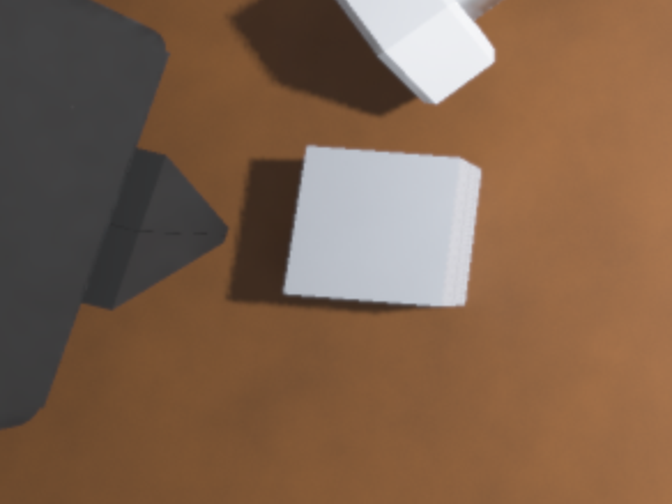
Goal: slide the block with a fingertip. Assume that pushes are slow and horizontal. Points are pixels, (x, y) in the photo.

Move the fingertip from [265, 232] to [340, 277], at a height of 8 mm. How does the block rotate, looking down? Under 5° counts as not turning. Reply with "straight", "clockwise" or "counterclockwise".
counterclockwise
